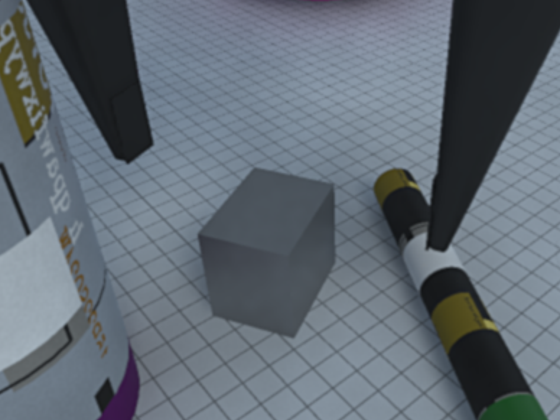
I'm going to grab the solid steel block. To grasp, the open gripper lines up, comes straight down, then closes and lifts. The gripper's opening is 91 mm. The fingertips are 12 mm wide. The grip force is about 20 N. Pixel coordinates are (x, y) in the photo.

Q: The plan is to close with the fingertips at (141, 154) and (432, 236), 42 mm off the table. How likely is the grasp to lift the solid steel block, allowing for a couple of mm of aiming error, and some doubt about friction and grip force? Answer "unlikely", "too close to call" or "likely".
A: unlikely
